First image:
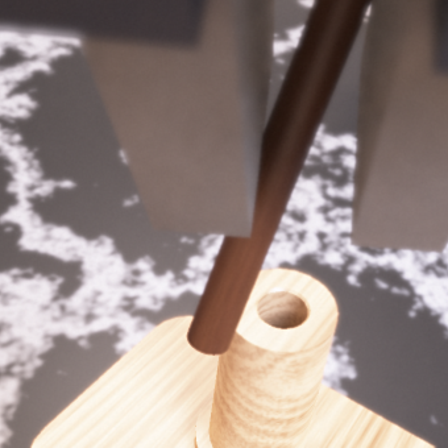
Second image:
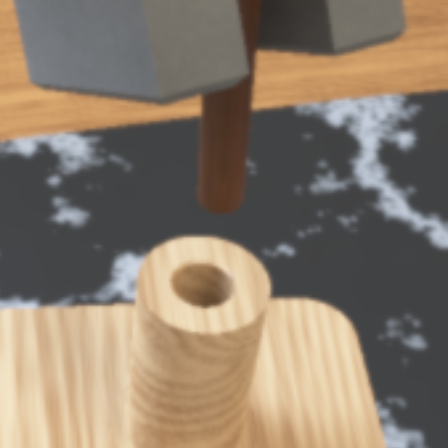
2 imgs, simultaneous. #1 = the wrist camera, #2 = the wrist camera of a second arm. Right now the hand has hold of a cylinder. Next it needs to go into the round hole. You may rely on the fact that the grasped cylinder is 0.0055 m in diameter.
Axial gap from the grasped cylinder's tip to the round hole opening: 2 mm
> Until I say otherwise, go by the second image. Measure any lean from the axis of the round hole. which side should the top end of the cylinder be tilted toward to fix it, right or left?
right
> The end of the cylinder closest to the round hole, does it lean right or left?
It leans right.
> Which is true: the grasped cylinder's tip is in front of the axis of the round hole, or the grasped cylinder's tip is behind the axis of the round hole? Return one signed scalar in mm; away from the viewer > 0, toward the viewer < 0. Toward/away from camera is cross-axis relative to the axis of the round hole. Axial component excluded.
13
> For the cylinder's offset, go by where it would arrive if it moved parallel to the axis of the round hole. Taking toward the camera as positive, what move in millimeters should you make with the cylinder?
13 mm
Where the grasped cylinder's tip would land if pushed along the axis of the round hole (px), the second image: (218, 209)
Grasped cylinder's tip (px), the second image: (220, 194)
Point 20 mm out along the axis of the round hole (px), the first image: (305, 193)
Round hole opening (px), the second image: (203, 283)
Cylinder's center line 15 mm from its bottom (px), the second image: (225, 120)
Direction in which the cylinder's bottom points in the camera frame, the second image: [0.12, 0.44, 0.89]
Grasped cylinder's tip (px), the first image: (208, 339)
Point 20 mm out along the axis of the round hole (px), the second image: (220, 150)
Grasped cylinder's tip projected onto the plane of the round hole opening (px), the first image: (206, 352)
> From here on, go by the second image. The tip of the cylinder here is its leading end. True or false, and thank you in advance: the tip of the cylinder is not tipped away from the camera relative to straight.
False
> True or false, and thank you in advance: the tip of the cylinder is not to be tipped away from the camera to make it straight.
True
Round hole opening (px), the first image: (282, 307)
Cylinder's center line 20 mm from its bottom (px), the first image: (261, 205)
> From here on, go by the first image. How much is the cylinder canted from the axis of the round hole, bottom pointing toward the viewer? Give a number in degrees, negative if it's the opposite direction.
9.7
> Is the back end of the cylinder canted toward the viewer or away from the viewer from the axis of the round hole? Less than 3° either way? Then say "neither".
Away
